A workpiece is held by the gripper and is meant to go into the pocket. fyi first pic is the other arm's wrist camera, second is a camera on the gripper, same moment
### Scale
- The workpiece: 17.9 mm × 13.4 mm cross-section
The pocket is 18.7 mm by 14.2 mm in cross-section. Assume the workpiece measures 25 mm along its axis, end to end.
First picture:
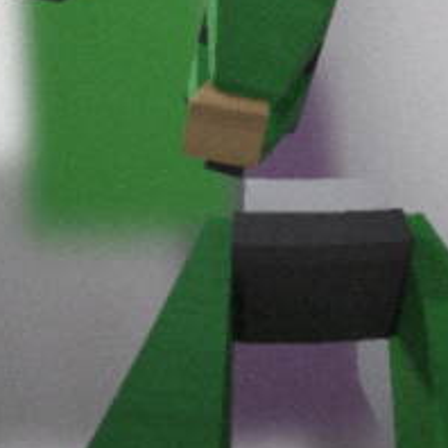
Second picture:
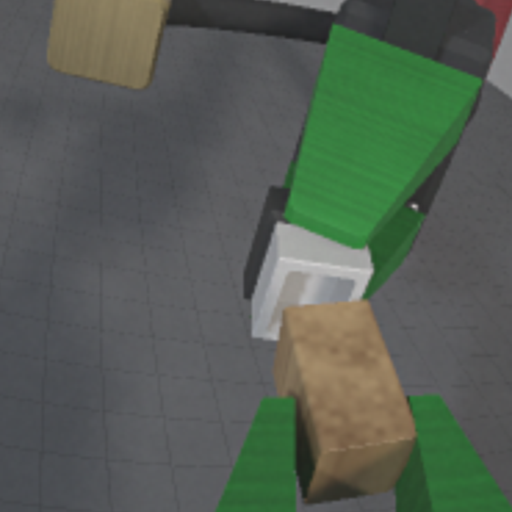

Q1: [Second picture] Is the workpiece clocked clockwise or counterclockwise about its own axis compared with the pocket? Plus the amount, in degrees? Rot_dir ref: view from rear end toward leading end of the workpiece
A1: 9 degrees counterclockwise

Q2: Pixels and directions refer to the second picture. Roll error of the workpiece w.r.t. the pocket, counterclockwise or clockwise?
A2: Counterclockwise

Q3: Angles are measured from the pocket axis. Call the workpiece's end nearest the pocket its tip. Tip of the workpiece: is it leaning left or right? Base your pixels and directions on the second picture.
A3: Left.

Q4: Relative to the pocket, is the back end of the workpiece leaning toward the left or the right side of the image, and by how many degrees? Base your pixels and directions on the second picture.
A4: Toward the right side, 8 degrees

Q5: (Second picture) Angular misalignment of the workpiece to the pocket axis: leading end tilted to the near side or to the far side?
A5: Near side

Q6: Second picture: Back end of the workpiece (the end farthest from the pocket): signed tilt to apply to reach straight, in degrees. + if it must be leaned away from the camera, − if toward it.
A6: -6°

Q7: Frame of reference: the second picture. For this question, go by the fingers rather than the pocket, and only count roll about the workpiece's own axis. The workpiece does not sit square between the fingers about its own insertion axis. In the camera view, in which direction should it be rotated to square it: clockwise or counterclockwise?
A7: Counterclockwise

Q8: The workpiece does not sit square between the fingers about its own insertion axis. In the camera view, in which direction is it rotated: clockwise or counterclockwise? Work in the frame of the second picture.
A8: Clockwise

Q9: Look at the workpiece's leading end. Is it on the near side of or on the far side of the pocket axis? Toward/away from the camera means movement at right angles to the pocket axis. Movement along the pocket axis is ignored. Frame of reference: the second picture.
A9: Near side

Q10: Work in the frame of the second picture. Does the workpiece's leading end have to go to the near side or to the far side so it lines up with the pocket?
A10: Far side
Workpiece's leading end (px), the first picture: (223, 135)
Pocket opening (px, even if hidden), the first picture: (309, 220)
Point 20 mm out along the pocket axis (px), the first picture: (302, 169)
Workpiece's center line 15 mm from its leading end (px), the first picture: (230, 118)
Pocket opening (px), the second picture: (310, 307)
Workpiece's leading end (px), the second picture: (318, 338)
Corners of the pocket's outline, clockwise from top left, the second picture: (288, 269), (357, 279), (330, 340), (265, 332)
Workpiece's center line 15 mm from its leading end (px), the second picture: (342, 417)
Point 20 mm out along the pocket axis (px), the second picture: (319, 383)
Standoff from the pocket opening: 25.1 mm
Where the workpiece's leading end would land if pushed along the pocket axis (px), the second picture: (307, 239)
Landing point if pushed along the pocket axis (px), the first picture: (213, 194)

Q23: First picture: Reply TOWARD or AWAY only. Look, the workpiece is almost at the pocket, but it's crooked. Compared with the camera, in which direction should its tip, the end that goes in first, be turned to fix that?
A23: AWAY

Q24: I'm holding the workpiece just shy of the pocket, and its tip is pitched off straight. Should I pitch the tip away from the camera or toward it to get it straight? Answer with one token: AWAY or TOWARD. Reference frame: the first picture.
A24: AWAY
